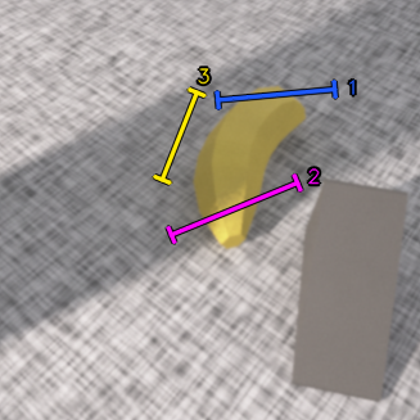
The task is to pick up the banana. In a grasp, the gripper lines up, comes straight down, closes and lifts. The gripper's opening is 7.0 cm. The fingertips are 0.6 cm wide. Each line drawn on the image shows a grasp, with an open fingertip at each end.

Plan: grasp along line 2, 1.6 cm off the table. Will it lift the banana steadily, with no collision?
No
